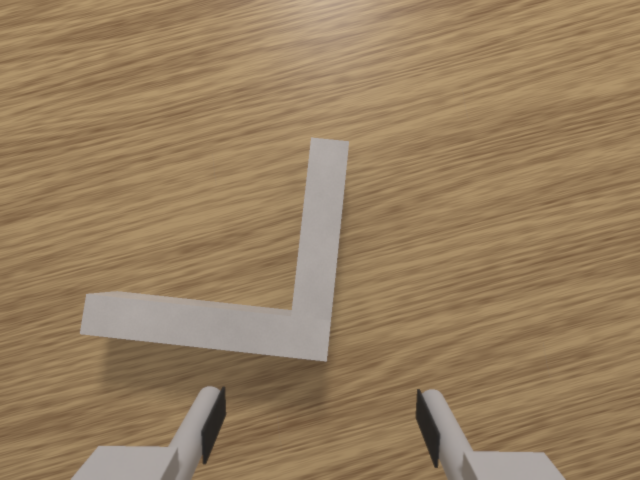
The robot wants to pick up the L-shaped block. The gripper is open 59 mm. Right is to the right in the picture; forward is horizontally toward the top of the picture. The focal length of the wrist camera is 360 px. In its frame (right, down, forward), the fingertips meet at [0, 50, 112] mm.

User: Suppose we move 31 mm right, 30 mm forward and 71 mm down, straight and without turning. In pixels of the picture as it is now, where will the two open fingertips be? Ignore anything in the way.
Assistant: [324, 292] and [439, 293]

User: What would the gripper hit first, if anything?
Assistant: Nothing
